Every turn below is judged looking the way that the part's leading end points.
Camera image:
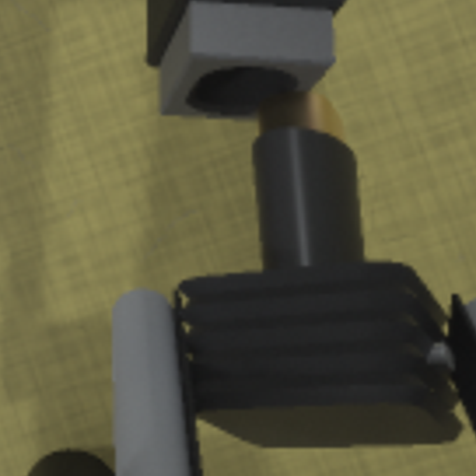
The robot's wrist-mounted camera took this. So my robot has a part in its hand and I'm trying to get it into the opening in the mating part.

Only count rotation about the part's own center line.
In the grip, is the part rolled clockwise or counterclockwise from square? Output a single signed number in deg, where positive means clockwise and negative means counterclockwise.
-24
